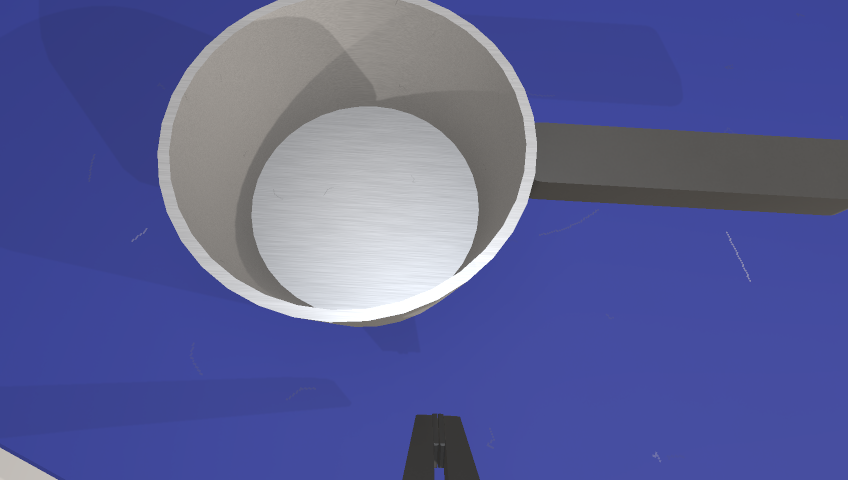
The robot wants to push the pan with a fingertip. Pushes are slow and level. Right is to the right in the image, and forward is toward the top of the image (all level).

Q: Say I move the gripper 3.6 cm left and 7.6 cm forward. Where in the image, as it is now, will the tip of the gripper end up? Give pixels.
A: (344, 216)

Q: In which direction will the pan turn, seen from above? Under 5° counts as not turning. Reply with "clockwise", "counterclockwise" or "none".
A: clockwise

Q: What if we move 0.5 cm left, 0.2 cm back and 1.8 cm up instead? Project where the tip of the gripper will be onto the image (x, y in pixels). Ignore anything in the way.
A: (424, 433)

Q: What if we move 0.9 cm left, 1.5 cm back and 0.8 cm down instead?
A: (410, 468)

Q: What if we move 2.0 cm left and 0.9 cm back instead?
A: (379, 453)
